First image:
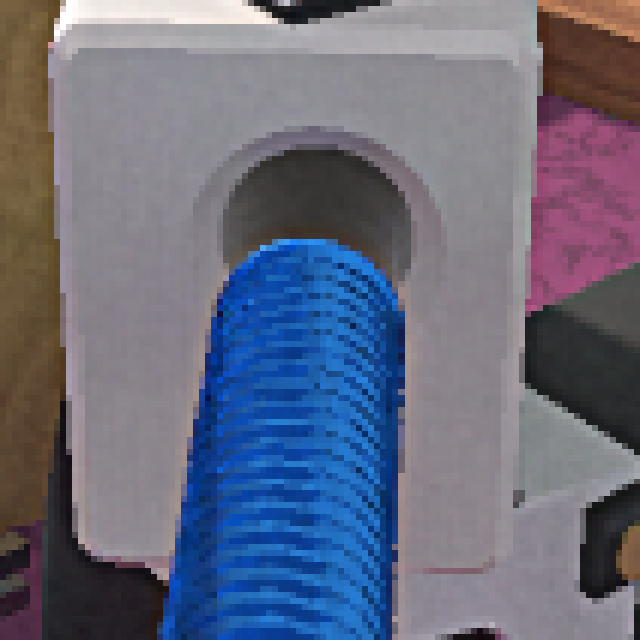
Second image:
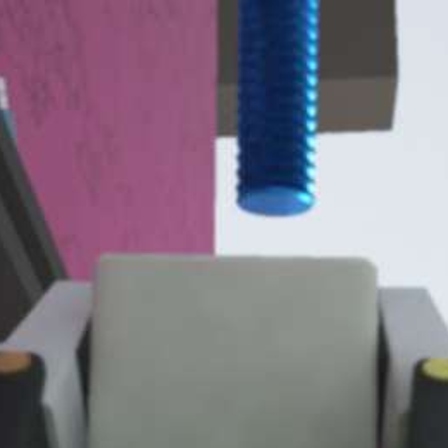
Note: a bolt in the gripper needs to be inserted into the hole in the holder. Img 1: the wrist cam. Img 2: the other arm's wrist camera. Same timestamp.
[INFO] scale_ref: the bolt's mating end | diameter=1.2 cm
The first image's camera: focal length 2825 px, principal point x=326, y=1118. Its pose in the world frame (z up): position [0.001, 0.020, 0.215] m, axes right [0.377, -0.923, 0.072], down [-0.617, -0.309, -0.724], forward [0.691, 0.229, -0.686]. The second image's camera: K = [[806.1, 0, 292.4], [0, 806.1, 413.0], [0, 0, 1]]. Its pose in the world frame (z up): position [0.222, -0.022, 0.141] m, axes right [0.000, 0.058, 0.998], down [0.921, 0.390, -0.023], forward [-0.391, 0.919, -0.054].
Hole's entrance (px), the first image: x=315, y=253
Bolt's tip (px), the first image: x=308, y=326
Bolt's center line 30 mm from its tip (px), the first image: x=283, y=579
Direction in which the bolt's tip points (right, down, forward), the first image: [0.04, -0.66, 0.75]
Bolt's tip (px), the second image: x=275, y=206
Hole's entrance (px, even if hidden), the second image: x=274, y=276
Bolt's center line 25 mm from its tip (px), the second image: x=277, y=40
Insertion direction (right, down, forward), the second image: [-0.01, 1.00, -0.06]
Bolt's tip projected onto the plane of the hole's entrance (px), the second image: x=273, y=276
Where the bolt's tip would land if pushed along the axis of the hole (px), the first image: x=316, y=253
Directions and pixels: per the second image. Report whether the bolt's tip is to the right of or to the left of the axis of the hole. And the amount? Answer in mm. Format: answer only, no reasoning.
0 mm
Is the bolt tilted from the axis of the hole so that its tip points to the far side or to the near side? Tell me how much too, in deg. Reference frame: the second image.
0°
